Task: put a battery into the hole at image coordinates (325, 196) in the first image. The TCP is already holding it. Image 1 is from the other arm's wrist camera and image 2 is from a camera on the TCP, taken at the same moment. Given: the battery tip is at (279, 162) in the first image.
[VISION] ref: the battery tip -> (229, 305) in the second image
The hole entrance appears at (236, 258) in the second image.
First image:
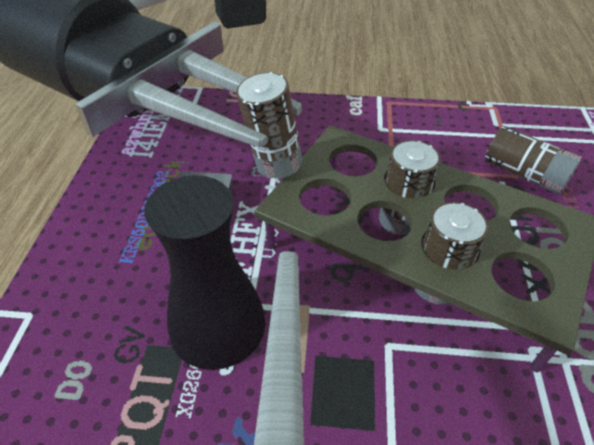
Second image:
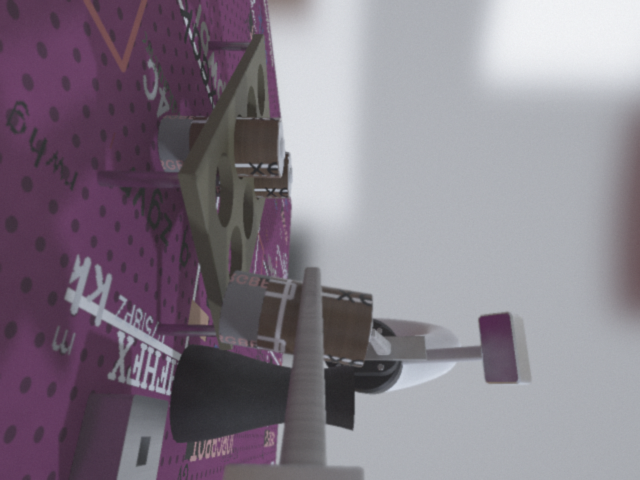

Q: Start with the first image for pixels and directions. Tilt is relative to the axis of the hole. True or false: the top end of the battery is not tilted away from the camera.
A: True
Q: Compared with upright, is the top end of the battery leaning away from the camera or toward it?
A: toward
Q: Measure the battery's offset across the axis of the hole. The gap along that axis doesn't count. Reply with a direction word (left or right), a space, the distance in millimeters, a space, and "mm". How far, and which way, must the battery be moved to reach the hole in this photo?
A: right 25.3 mm
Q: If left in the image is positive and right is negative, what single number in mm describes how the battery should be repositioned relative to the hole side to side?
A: -25.3 mm
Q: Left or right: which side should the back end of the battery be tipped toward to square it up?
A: Right
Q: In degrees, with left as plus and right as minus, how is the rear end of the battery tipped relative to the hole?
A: +8.2°
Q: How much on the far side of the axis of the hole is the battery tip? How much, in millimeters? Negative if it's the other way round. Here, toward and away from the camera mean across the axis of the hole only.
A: 22.2
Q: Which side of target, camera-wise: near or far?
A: Far.
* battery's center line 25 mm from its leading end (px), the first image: (271, 127)
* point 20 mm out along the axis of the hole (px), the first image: (326, 168)
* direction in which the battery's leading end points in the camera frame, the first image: [0.14, 0.64, 0.76]
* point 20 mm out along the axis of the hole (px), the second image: (282, 259)
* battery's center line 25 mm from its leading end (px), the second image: (297, 317)
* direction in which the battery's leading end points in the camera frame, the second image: [-0.99, -0.17, 0.02]
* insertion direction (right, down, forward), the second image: [-1.00, -0.02, 0.01]
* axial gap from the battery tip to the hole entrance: 4.3 mm
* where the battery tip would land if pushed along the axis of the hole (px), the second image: (217, 305)
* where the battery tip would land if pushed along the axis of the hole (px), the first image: (279, 168)
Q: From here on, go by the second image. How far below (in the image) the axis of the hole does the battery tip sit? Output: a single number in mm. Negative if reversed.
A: 18.7
